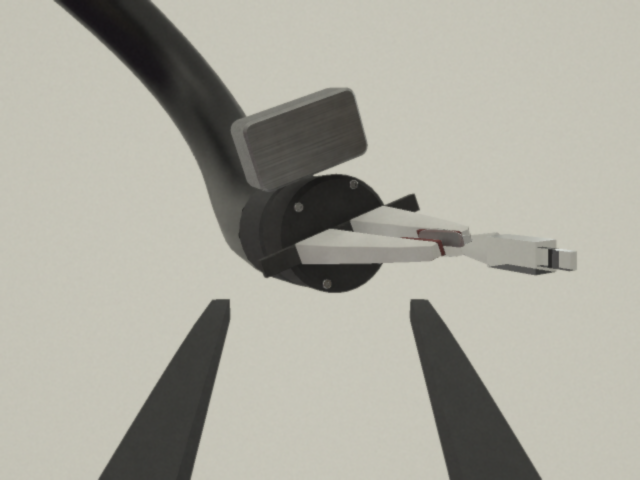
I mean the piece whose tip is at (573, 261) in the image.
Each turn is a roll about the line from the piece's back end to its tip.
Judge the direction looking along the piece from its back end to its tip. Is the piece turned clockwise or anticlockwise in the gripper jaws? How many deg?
anticlockwise, 18°
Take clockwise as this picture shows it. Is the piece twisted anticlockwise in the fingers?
no
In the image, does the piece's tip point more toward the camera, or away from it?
toward
